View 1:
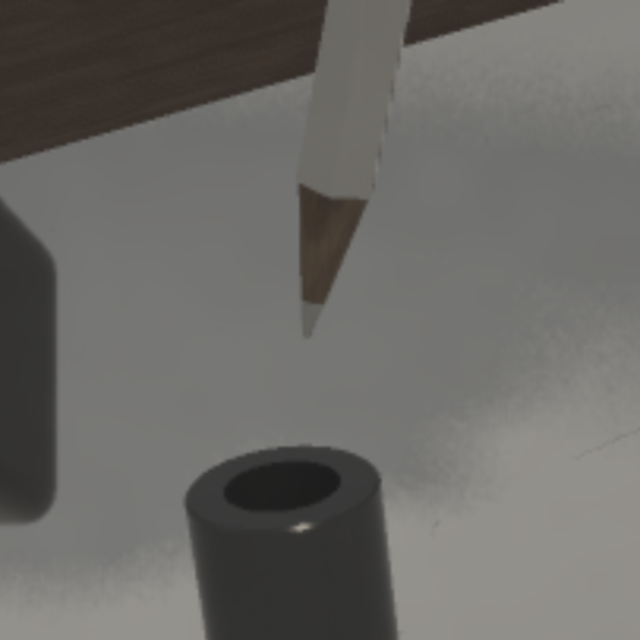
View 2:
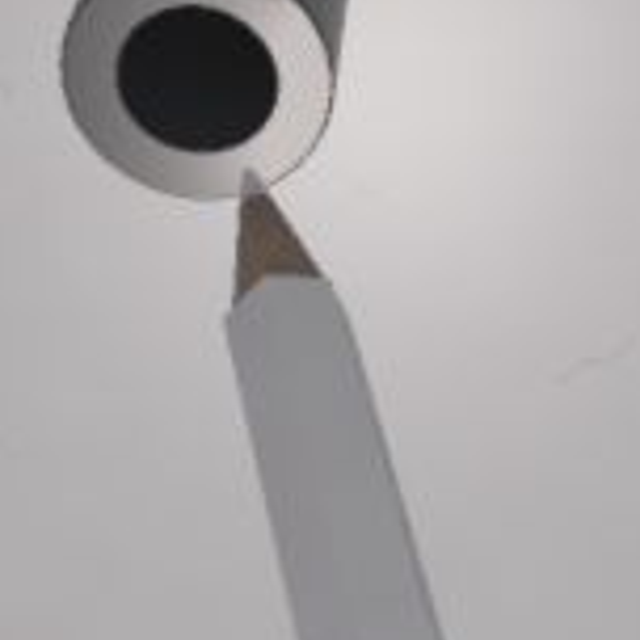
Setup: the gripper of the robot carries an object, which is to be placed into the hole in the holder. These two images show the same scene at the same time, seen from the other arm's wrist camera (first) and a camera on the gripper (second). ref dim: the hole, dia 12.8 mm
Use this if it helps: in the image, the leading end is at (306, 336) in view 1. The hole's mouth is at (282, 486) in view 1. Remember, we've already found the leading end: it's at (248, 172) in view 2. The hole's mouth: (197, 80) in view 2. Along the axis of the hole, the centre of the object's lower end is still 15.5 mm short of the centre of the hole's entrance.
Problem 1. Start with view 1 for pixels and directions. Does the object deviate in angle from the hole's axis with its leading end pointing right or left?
left
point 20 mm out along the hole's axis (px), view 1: (258, 310)
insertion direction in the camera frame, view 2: [-0.03, -0.55, 0.84]
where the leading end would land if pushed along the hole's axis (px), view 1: (322, 470)
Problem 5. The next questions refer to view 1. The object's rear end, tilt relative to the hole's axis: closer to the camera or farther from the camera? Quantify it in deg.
closer, 2°
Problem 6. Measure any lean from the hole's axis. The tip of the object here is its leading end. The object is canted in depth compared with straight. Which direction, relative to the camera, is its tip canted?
Away from the camera
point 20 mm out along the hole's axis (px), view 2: (167, 199)
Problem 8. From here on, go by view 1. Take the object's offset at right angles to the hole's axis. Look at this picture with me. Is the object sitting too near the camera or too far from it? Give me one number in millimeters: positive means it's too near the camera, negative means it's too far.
-2.7 mm
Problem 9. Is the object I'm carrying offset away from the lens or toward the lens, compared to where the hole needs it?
It's offset away from the lens.
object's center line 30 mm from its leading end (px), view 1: (359, 58)
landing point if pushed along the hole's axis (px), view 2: (266, 82)
